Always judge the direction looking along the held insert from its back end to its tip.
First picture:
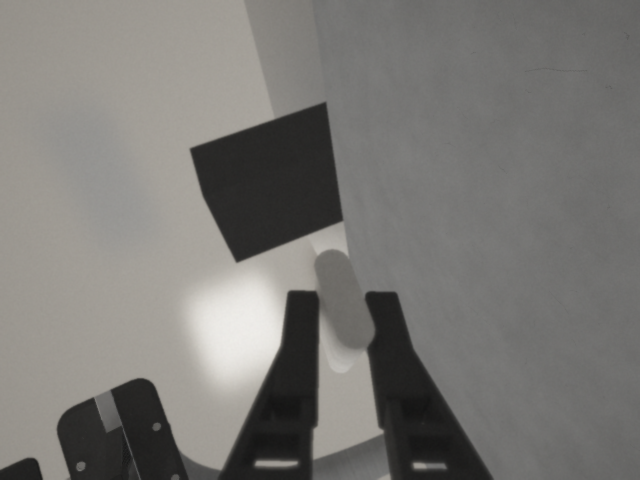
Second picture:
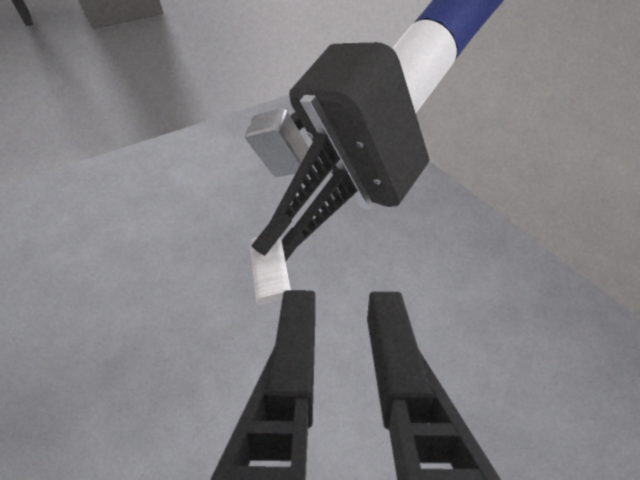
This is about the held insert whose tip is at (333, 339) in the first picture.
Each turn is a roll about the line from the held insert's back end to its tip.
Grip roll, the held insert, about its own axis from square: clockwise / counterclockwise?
Counterclockwise
